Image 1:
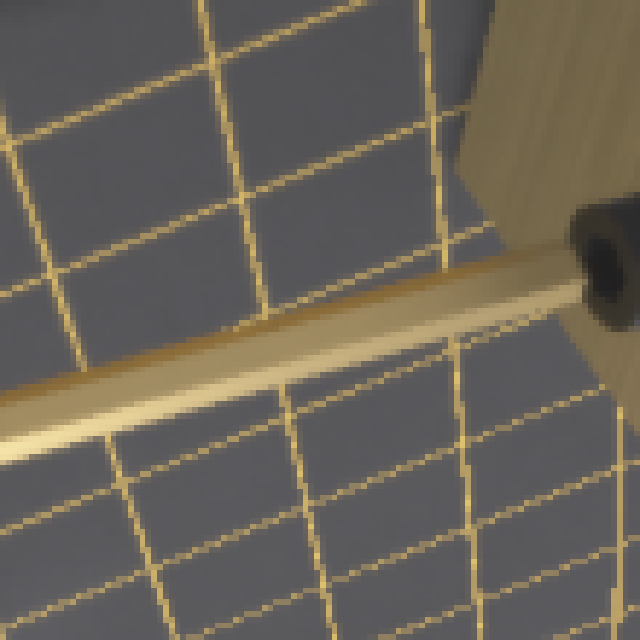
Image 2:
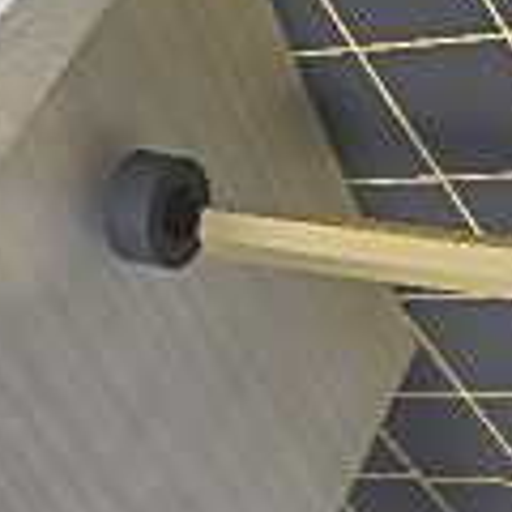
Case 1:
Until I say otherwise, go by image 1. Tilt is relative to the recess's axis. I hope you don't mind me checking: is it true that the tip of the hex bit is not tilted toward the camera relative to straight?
No
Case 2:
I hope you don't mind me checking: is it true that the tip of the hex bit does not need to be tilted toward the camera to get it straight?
Yes
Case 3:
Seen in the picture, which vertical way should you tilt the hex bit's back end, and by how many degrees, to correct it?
Up, 2°
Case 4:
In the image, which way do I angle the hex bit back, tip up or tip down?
Tip down
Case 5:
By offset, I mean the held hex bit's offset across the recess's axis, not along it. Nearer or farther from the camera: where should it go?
farther
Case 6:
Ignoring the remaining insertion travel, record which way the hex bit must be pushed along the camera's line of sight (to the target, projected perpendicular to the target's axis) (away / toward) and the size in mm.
Away, 0.9 mm
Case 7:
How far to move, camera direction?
0.9 mm away from the camera.
